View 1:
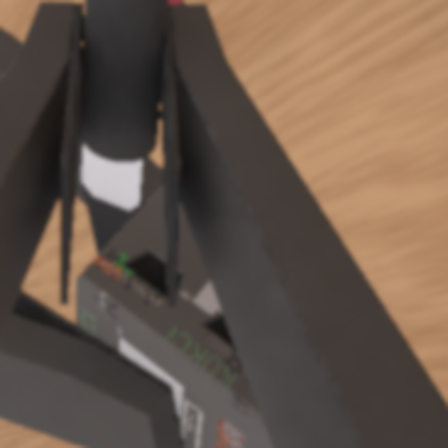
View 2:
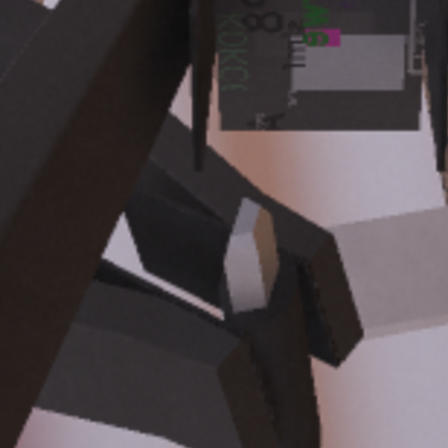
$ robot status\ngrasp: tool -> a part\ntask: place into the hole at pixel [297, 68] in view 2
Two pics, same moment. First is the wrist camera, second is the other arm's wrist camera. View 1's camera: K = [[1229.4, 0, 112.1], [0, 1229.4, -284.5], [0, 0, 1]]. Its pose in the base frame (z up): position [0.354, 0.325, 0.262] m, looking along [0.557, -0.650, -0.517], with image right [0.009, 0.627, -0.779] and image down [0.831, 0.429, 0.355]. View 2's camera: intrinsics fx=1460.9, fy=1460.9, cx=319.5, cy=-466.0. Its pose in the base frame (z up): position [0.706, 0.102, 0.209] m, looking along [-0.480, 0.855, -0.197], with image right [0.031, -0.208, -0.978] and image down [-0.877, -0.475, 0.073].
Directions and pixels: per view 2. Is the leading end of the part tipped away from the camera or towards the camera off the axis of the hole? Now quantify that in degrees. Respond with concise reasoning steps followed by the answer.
Leading end at (246, 217)
30 mm back along its center line: (271, 358)
If it were straight, that would be at (251, 350)
The difference has a component of 10.3 px towards the camera
At about 6.68 px/mm, that's 10.3 / 6.68 = 1.5 mm
Its rear end leans asin(1.5 / 30) = 3° that way, so its leading end points away from the camera
=> away, 3°
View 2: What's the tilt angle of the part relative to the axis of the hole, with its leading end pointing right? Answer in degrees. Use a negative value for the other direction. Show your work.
Leading end at (246, 217)
30 mm back along its center line: (271, 358)
If it were straight, that would be at (251, 350)
The difference has a component of 19.5 px right
At about 6.86 px/mm, that's 19.5 / 6.86 = 2.8 mm
Its rear end leans asin(2.8 / 30) = 5° that way, so its leading end points left
=> -5
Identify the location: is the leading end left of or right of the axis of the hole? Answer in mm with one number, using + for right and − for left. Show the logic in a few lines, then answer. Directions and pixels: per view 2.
Leading end at (246, 217), hole at (297, 68)
Gap along the axis ≈ 24.3 mm
Pushed straight in, it lands at (242, 94)
Its miss has a component of 55.7 px left
Scale that way ≈ 7.72 px/mm
Offset = 55.7 / 7.72 = 7.2 mm
=> -7.2
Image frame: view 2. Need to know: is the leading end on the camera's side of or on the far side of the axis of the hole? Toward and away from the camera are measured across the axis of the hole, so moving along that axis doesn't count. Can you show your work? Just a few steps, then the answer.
View 2: leading end at (246, 217), hole at (297, 68)
View 1: leading end at (115, 196), hole at (157, 271)
Let g be the gap along the axis, d the offset away from view 2's camera, and s the offset to the right in view 2
s ≈ -7.2 mm
In view 2 it looks 19.0 mm out along the axis: 0.65 g - 0.76 d - 0.02 s = 19.0
In view 1 it looks -7.5 mm across the axis (right is positive): 0.8 d + 0.6 s = -7.5
Solving: g = 24.4 mm, d = -4.0 mm
=> camera's side
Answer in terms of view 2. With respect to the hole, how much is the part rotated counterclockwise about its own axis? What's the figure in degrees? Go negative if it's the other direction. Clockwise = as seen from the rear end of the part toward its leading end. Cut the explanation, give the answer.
14
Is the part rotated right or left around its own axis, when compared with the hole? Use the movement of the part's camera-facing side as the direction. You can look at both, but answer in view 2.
left
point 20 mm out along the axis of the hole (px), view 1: (161, 199)
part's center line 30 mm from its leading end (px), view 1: (123, 53)
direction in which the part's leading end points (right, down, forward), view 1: [-0.04, 0.89, 0.45]
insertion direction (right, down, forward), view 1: [-0.02, 0.84, 0.54]
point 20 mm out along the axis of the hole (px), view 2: (298, 169)
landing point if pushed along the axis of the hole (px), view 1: (112, 286)
